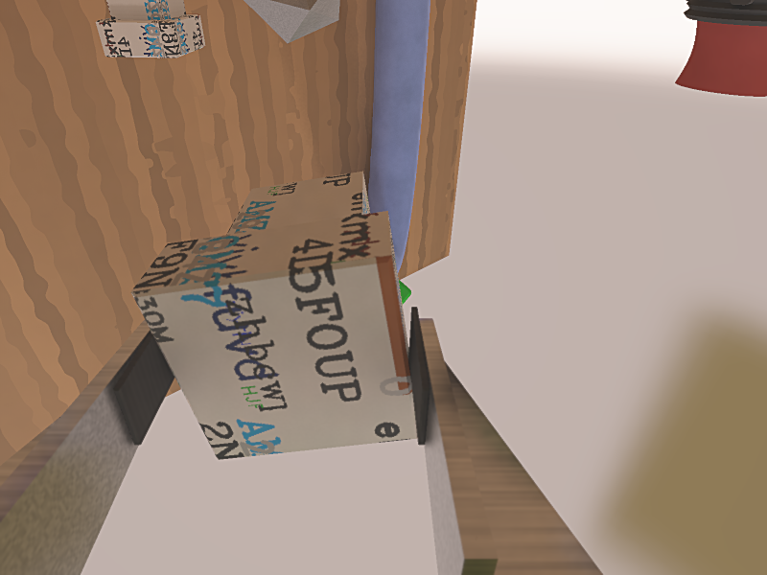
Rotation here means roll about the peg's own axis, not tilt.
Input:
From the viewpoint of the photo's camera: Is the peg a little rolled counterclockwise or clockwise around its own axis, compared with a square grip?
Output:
Counterclockwise
